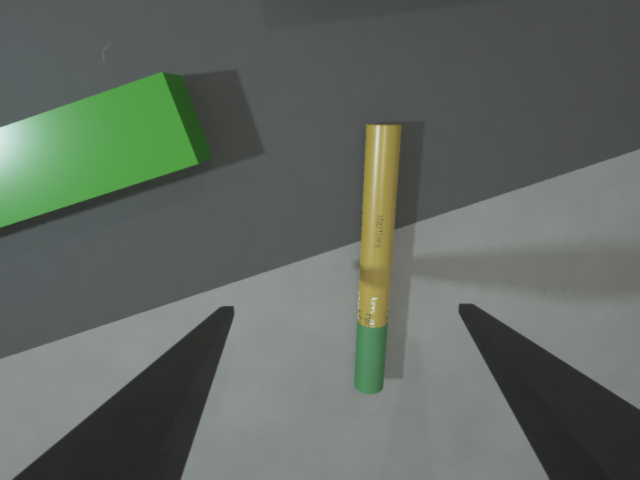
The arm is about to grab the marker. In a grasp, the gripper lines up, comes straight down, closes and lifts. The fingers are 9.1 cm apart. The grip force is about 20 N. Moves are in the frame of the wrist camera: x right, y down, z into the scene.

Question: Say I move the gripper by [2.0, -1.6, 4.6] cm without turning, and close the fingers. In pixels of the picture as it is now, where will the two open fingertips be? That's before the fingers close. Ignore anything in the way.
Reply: [290, 264] and [469, 262]

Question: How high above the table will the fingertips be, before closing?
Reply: 0.6 cm

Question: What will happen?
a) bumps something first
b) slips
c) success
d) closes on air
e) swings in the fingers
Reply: c

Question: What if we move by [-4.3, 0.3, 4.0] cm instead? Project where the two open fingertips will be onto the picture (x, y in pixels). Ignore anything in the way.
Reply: [162, 304] and [345, 302]
